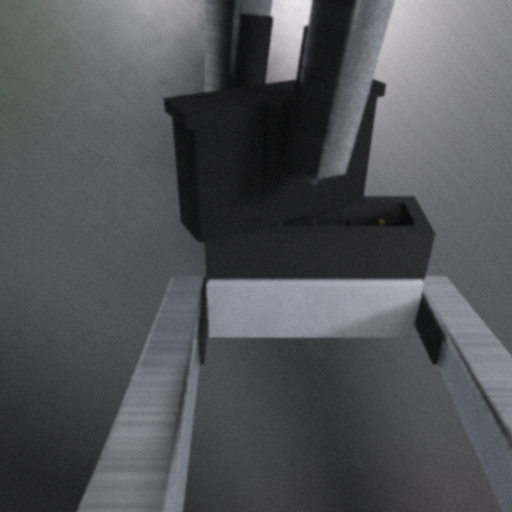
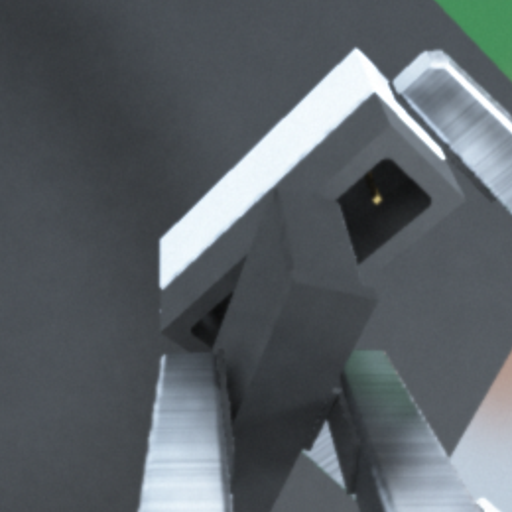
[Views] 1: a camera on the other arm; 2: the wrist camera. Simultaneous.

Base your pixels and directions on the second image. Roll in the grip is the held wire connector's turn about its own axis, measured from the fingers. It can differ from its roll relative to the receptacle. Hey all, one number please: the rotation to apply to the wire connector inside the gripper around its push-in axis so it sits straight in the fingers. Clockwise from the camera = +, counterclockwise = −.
-15.4°
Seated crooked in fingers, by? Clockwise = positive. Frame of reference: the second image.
+15.4°
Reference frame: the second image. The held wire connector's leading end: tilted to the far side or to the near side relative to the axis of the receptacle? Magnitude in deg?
0.2° to the far side
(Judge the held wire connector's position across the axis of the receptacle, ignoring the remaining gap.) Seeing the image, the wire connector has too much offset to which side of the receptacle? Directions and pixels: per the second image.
The left
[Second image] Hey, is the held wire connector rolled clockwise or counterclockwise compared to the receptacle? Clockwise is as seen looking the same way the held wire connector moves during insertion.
counterclockwise
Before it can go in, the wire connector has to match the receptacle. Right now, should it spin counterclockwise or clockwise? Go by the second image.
clockwise
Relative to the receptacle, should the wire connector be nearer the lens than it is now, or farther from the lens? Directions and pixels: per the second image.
Nearer
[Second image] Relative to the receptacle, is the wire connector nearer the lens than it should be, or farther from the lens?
Farther
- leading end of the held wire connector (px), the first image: x=275, y=211
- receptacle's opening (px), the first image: x=315, y=213
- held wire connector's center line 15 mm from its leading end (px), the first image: x=277, y=128
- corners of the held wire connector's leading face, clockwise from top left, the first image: x=179, y=222, x=338, y=184, x=365, y=202, x=198, y=244
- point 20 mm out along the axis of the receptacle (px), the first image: x=324, y=98
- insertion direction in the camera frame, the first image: [0.00, 0.81, 0.59]
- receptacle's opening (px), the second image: x=304, y=270
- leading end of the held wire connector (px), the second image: x=262, y=304
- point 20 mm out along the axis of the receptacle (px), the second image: x=327, y=373
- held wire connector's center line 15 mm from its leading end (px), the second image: x=273, y=380
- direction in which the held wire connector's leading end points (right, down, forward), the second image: [0.00, -0.67, 0.75]
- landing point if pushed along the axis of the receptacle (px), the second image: x=262, y=303
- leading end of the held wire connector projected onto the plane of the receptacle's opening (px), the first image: x=275, y=212
